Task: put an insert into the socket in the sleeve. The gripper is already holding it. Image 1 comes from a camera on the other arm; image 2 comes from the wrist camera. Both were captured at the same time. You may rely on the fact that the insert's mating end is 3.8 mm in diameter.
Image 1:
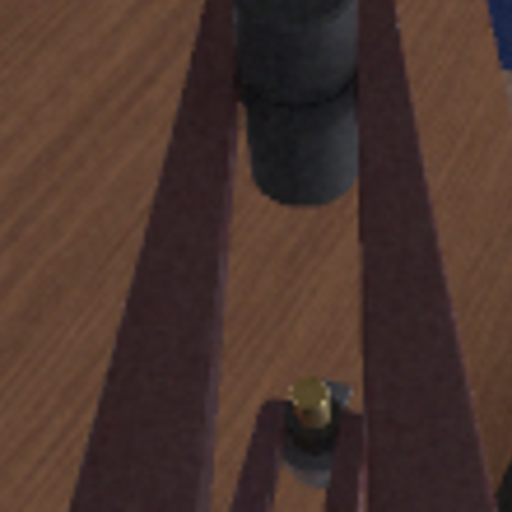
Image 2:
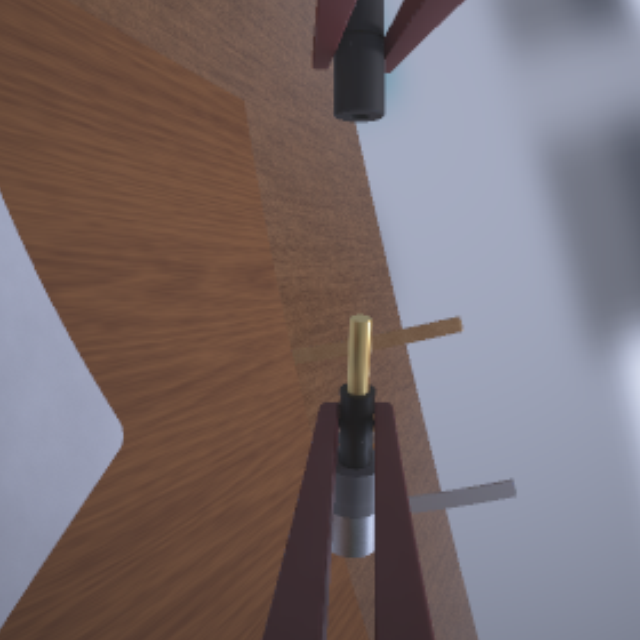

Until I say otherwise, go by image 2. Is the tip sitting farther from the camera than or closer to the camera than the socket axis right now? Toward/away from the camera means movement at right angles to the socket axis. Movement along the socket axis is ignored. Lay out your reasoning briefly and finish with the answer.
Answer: Image 2: tip at (361, 318), socket at (359, 116)
Image 1: tip at (309, 392), socket at (304, 169)
Let g be the gap along the axis, d the offset away from image 2's camera, and s the offset to the right in image 2
s ≈ 0.0 mm
In image 2 it looks 33.1 mm out along the axis: 0.97 g + 0.24 d = 33.1
In image 1 it looks 25.7 mm out along the axis: 0.6 g - 0.77 d + 0.2 s = 25.7
Solving: g = 35.5 mm, d = -5.7 mm
So: closer
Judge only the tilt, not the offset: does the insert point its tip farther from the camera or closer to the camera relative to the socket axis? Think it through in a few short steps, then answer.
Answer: If it were straight, the insert would be seen about 96° from end-on
It's seen about 110° from end-on
Its back end leans 110 - 96 = 14° farther from the camera, so its tip points closer to the camera
So: closer
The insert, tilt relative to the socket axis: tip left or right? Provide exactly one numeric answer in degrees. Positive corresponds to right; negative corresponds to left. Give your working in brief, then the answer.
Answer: Tip at (361, 318)
30 mm back along its center line: (354, 467)
If it were straight, that would be at (364, 487)
The difference has a component of 9.2 px left
At about 5.73 px/mm, that's 9.2 / 5.73 = 1.6 mm
Its back end leans asin(1.6 / 30) = 3° that way, so its tip points right
So: 3
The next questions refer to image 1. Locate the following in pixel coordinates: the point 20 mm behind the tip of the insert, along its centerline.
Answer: (314, 423)
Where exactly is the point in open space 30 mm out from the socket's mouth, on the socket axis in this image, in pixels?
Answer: (316, 328)
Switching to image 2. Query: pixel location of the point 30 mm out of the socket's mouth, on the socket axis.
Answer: (360, 284)
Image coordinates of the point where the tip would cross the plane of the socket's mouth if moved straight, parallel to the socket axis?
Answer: (359, 109)
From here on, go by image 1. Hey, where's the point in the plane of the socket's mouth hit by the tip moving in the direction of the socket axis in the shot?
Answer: (292, 217)
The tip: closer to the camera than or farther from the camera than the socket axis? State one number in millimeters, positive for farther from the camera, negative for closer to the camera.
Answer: -5.4
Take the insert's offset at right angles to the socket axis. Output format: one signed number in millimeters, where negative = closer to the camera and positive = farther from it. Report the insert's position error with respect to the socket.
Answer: -5.4
